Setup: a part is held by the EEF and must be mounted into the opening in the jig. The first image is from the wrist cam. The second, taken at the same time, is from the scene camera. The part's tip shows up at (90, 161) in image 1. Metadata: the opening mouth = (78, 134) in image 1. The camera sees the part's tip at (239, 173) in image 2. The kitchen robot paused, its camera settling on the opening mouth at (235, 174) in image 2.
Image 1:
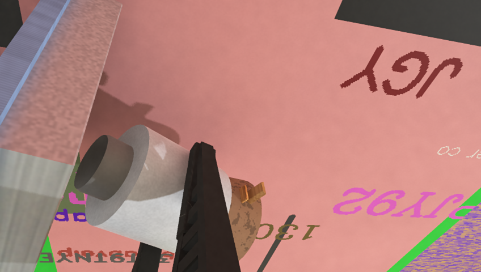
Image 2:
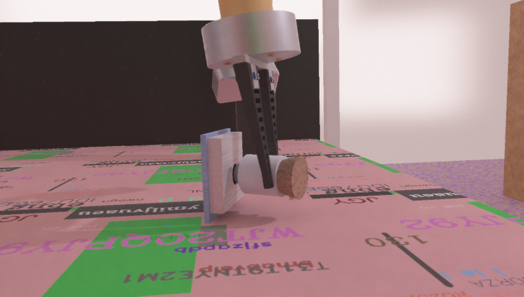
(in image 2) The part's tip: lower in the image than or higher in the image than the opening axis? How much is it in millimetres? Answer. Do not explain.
Higher, 1 mm
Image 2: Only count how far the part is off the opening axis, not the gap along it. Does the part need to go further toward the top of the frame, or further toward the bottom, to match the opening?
Further toward the bottom
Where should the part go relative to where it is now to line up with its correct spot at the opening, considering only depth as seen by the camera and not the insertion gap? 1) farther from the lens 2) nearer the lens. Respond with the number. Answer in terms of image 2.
1
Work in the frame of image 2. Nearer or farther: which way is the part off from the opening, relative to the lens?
Nearer
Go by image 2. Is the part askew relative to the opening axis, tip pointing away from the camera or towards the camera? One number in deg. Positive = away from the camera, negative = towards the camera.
16
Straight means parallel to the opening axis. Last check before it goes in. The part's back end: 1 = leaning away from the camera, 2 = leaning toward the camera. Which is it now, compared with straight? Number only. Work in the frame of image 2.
2
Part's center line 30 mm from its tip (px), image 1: (175, 198)
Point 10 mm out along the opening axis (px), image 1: (116, 144)
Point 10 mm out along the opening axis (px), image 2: (246, 174)
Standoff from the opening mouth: 5 mm
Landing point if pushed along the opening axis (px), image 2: (233, 173)
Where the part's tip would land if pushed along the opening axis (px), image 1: (71, 156)
